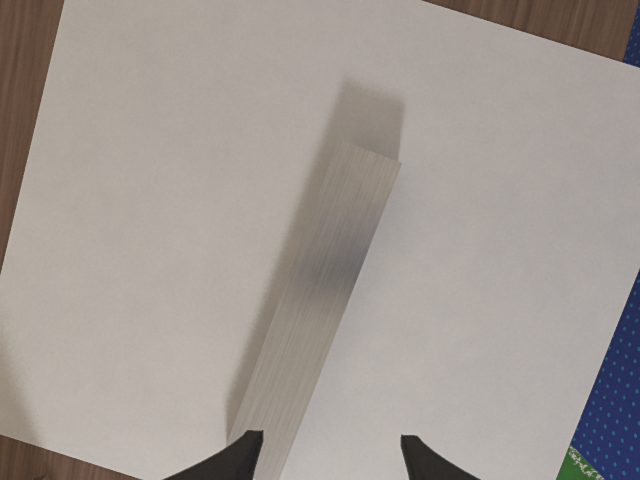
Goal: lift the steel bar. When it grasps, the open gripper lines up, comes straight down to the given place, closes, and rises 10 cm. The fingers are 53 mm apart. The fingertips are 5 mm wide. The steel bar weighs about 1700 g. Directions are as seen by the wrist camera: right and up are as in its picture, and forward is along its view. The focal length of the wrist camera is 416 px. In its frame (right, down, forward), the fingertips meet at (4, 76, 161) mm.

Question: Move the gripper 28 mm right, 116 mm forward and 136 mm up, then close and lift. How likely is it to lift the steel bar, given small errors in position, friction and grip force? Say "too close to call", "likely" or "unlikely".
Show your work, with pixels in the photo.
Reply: Open fingertips: (328, 150) and (408, 151)
Their height above the table: 13 mm
Way in: clear.
The fingers overlap it by 8 mm from their tips.
They meet a corner or a slope.
That's too steep for friction to hold.
Answer: unlikely
